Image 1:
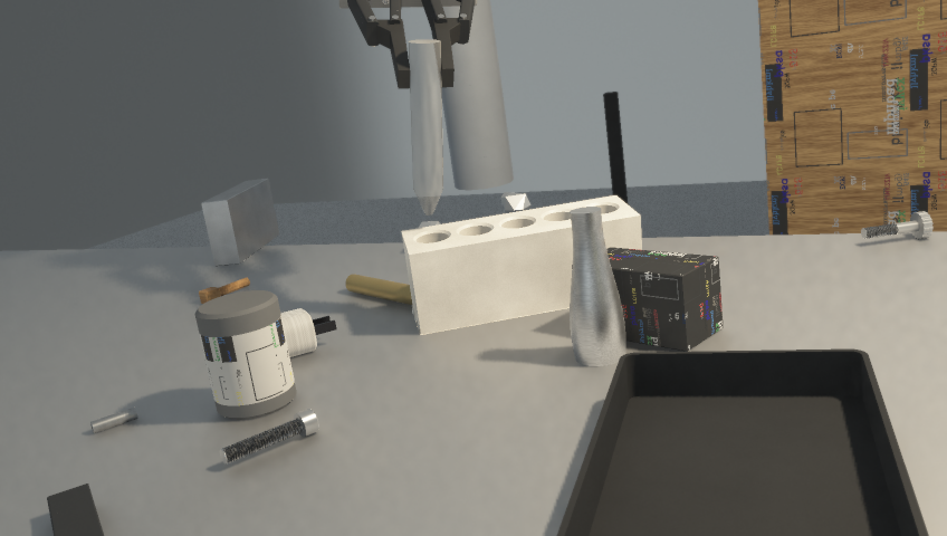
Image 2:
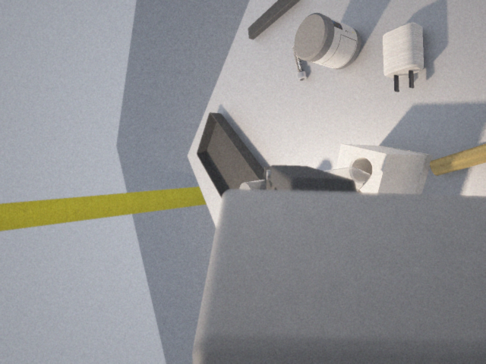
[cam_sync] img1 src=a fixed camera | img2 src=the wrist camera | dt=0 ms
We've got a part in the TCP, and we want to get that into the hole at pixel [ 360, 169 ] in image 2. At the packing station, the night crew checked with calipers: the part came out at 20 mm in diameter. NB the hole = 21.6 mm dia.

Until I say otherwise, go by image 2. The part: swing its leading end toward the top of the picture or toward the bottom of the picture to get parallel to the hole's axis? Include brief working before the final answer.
Leading end at (368, 176)
10 mm back along its center line: (359, 178)
If it were straight, that would be at (360, 176)
The difference has a component of 1.2 px toward the bottom of the picture
At about 1.25 px/mm, that's 1.2 / 1.25 = 1.0 mm
Its rear end leans asin(1.0 / 10) = 6° that way, so its leading end points toward the top of the picture
Final answer: down
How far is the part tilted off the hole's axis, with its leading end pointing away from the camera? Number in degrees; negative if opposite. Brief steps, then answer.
Leading end at (368, 176)
10 mm back along its center line: (359, 178)
If it were straight, that would be at (360, 176)
The difference has a component of 0.5 px further from the camera
At about 1.08 px/mm, that's 0.5 / 1.08 = 0.5 mm
Its rear end leans asin(0.5 / 10) = 3° that way, so its leading end points nearer to the camera
Final answer: -3
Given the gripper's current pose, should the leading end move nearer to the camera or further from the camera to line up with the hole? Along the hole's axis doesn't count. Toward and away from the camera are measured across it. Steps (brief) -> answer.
Image 2: leading end at (368, 176), hole at (360, 169)
Image 1: leading end at (429, 214), hole at (432, 236)
Let g be the gap along the axis, d the offset away from image 2's camera, and s the offset downward in image 2
s ≈ 6.0 mm
In image 2 it looks -5.9 mm out along the axis: 0.62 g + 0.79 d - 0.02 s = -5.9
In image 1 it looks 14.9 mm out along the axis: 0.94 g - 0.31 d + 0.12 s = 14.9
Solving: g = 10.1 mm, d = -15.2 mm
Final answer: further
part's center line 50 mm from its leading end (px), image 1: (427, 140)
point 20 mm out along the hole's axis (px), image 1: (428, 207)
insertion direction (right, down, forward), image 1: [0.12, 0.92, 0.36]
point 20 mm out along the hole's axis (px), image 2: (344, 169)
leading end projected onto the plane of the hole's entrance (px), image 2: (376, 176)
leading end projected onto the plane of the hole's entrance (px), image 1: (431, 228)
